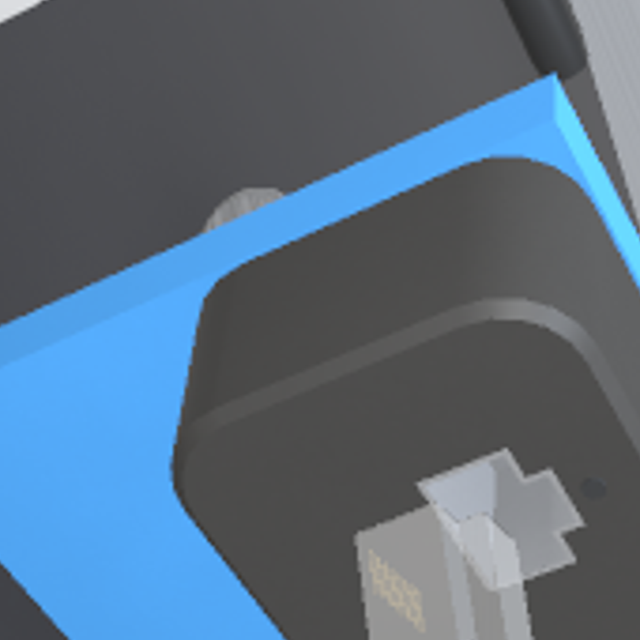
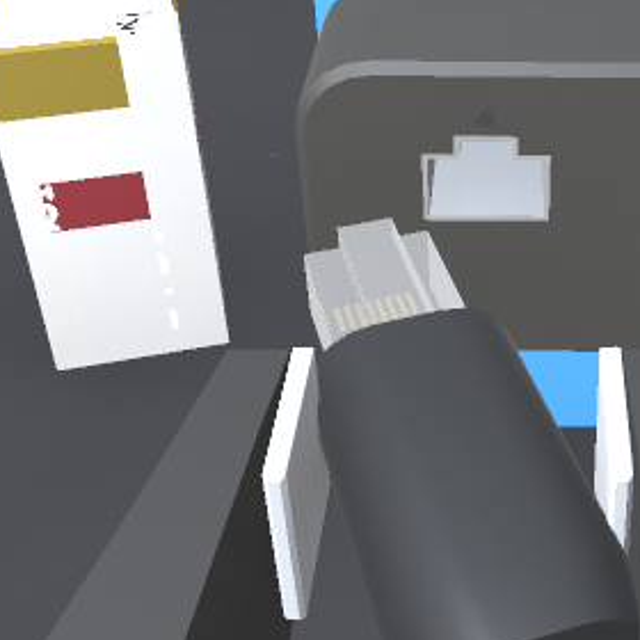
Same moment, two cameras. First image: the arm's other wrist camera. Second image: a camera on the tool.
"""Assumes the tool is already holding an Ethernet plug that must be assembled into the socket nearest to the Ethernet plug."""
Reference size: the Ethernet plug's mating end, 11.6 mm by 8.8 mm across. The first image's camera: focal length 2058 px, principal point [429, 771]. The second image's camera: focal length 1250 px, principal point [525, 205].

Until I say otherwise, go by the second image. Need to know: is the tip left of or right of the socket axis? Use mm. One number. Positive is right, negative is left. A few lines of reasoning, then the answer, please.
Tip at [368, 269], socket at [486, 188]
Gap along the axis ≈ 14.4 mm
Pushed straight in, it lands at [382, 185]
Its miss has a component of 103.3 px left
Scale that way ≈ 9.72 px/mm
Offset = 103.3 / 9.72 = 10.6 mm
Answer: -10.6
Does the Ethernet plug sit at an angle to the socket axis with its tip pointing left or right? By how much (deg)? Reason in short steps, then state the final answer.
Tip at [368, 269]
30 mm back along its center line: [462, 496]
If it were straight, that would be at [325, 515]
The difference has a component of 133.6 px right
At about 13.51 px/mm, that's 133.6 / 13.51 = 9.9 mm
Its rear end leans asin(9.9 / 30) = 19° that way, so its tip points left
Answer: 19° left
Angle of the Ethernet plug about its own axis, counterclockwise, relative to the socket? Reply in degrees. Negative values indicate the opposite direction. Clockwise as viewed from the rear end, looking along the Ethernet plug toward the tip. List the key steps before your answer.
Across its tip, its midline runs from [306, 282] to [427, 257]
Matched to the socket, that would run from [306, 281] to [427, 257]
So it's rolled about 1° counterclockwise
Answer: 1
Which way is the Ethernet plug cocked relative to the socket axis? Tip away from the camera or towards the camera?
Away
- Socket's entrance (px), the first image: [498, 522]
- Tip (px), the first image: [433, 550]
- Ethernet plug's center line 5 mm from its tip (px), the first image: [442, 609]
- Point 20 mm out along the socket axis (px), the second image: [480, 310]
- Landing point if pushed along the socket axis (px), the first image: [439, 427]
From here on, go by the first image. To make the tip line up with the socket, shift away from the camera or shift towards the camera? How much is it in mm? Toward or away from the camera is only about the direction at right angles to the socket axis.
9.5 mm away
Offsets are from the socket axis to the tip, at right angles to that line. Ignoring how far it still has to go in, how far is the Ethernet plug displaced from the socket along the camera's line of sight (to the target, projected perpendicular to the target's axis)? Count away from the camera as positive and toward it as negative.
-9.5 mm
